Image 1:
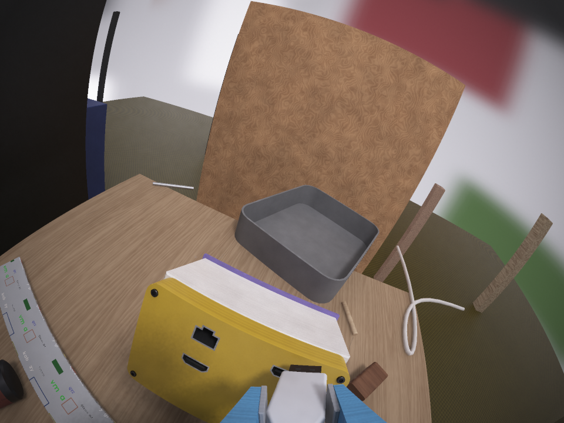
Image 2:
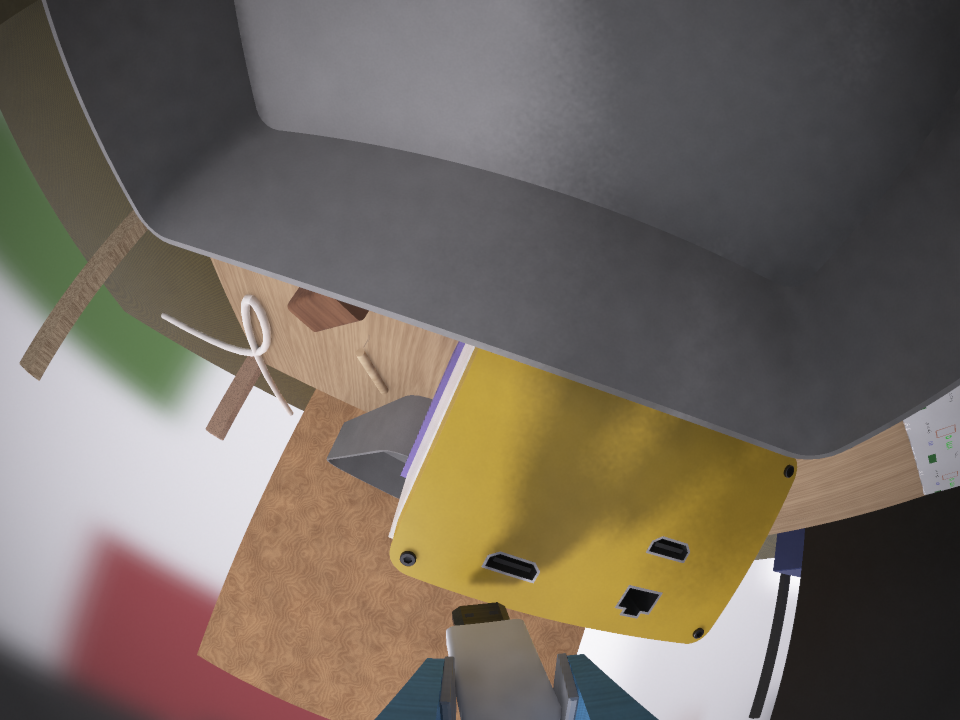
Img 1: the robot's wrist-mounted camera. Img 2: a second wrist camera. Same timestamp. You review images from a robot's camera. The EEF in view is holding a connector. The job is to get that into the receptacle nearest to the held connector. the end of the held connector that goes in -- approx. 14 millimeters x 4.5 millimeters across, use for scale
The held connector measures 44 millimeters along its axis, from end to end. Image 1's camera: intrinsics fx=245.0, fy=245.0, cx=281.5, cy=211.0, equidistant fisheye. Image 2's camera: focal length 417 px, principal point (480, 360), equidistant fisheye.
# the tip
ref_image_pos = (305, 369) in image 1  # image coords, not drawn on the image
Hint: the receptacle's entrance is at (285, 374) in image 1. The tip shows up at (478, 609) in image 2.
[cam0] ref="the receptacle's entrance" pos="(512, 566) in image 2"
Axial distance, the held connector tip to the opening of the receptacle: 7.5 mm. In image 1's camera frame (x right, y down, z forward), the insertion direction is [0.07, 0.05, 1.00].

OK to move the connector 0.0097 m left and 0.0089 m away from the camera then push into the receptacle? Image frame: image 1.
No. Swing the connector's rear end 6 deg right and 5 deg away from the camera, pivoting on its tip. Turn it 24 deg clockwise, as seen from its rear end. Then make that move, and slide it straight in.
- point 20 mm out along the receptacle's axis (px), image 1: (282, 399)
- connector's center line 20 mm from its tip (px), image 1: (301, 392)
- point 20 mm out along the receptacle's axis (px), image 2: (525, 609)
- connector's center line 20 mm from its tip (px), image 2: (494, 663)
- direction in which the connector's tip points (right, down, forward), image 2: [-0.18, -0.13, 0.98]
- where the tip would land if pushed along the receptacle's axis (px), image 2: (476, 594)
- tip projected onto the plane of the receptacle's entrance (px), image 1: (305, 361)
